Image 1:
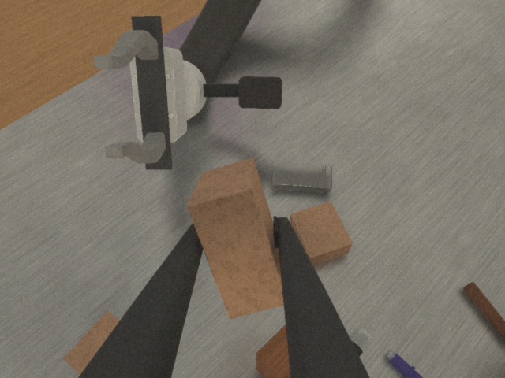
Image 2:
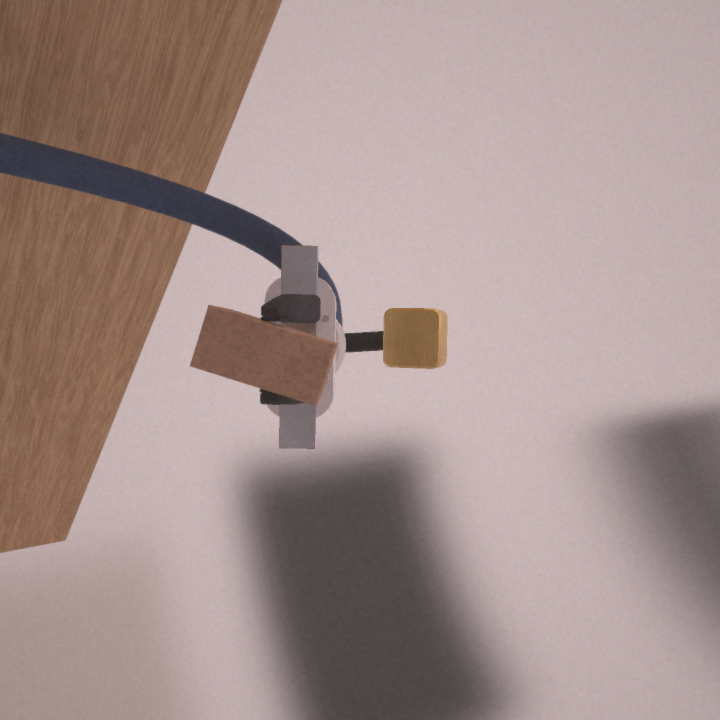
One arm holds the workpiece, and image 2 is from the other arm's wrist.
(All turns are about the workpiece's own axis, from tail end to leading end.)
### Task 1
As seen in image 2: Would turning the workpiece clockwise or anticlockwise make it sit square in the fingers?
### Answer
anticlockwise
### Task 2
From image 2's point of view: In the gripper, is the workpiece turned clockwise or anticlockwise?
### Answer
clockwise
